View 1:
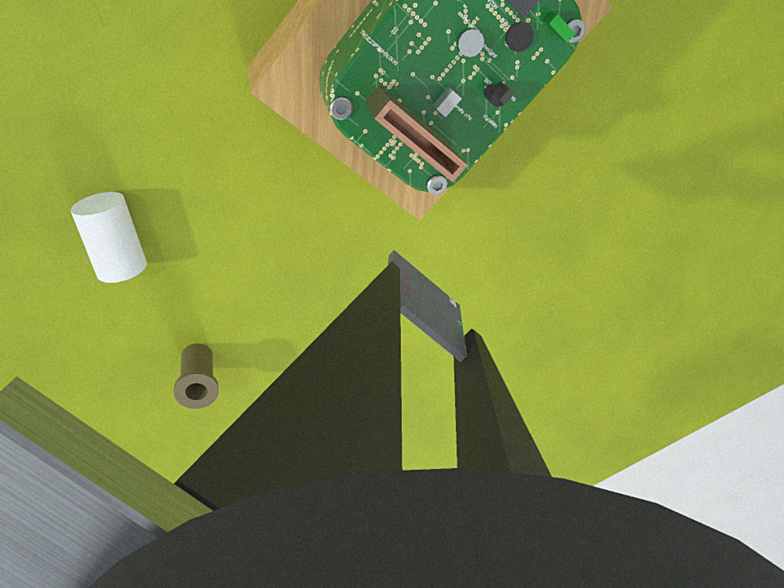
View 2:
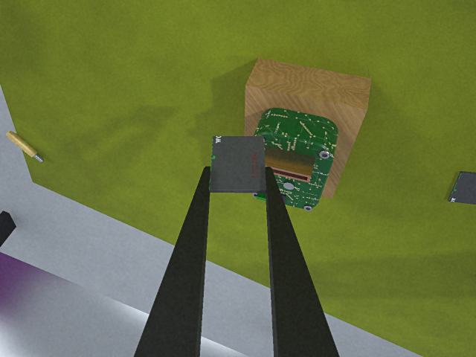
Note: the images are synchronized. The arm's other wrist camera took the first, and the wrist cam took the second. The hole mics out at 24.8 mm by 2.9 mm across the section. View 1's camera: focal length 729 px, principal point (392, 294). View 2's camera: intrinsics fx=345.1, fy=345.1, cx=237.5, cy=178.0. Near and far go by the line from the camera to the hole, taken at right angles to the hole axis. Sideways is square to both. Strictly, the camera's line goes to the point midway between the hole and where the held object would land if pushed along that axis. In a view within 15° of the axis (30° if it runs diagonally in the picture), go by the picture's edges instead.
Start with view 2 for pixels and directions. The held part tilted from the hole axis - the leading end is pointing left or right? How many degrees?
left, 17°
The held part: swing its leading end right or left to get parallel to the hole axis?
right
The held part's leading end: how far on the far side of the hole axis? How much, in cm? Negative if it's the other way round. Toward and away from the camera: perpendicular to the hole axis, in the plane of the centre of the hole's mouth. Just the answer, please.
-2.30
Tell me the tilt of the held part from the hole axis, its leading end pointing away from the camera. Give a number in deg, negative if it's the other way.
5
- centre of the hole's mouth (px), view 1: (422, 142)
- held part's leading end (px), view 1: (424, 280)
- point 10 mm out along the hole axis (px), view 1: (432, 156)
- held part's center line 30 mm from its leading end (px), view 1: (425, 325)
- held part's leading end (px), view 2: (238, 137)
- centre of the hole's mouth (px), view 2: (284, 173)
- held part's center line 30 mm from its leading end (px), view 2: (237, 187)
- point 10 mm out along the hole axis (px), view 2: (280, 188)
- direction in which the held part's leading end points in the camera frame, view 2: [0.00, -0.78, 0.62]
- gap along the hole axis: 0.68 cm
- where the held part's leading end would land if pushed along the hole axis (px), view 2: (242, 127)
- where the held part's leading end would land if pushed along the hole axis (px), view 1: (418, 268)
